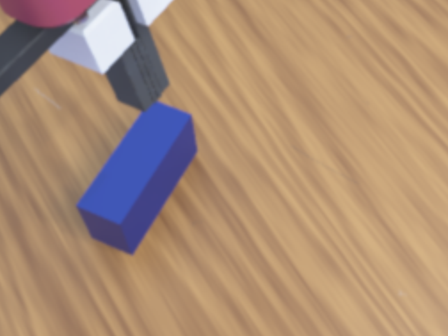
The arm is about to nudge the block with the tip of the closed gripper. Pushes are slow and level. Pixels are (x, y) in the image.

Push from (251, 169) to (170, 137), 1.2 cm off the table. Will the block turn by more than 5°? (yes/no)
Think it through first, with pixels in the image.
In the image, it goes mostly left.
The center of mass is at (141, 176). Projected to the push's height, it's at (143, 180).
The push's line passes above the center of mass.
Pushing left, above the center of mass, turns it counterclockwise.
Answer: yes
